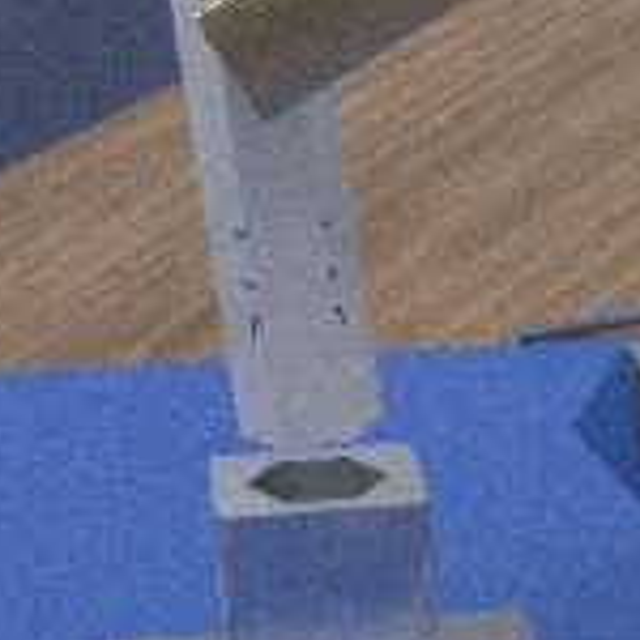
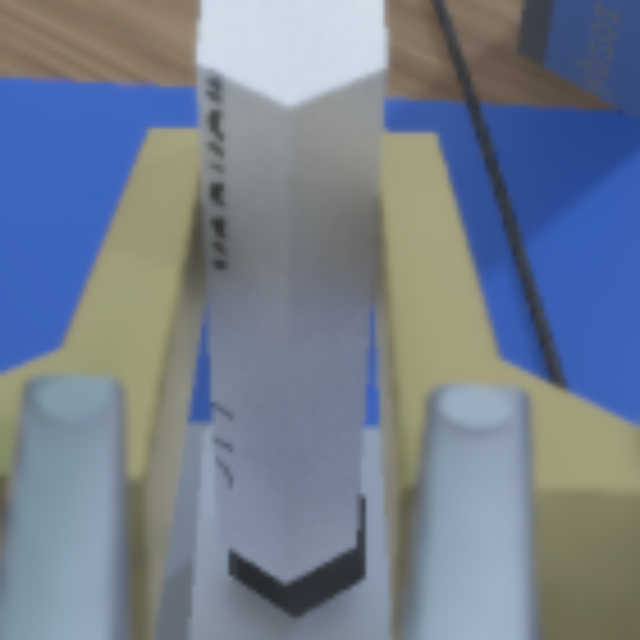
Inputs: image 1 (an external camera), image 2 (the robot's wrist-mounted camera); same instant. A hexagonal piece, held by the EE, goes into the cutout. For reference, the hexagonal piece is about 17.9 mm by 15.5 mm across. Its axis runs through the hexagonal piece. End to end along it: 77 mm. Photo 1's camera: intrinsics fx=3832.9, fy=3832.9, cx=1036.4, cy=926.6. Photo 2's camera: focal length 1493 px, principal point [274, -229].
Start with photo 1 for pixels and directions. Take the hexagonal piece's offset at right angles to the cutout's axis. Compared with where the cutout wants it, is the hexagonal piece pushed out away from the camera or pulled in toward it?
Pulled in
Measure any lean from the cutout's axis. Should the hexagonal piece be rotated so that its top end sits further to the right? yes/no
yes
